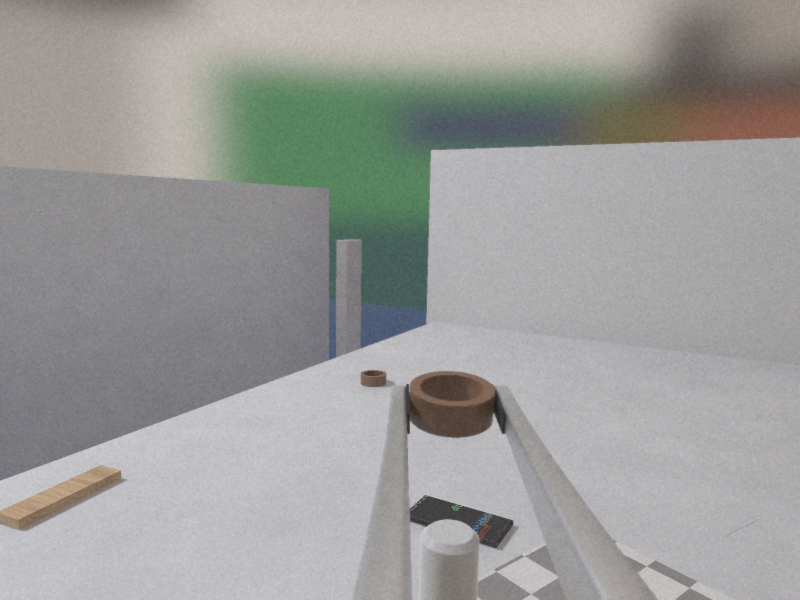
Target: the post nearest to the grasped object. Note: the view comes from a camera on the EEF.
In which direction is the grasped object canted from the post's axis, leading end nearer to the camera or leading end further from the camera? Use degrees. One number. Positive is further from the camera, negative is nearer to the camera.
7
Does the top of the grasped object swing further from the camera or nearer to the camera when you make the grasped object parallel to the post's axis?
further
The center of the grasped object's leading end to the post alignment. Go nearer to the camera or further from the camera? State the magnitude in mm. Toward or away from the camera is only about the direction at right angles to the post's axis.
0.1 mm nearer
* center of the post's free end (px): (450, 531)
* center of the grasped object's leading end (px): (450, 417)
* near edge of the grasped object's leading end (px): (449, 438)
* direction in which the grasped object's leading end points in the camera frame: [-0.02, 0.96, 0.27]
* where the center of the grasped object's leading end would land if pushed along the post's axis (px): (446, 531)
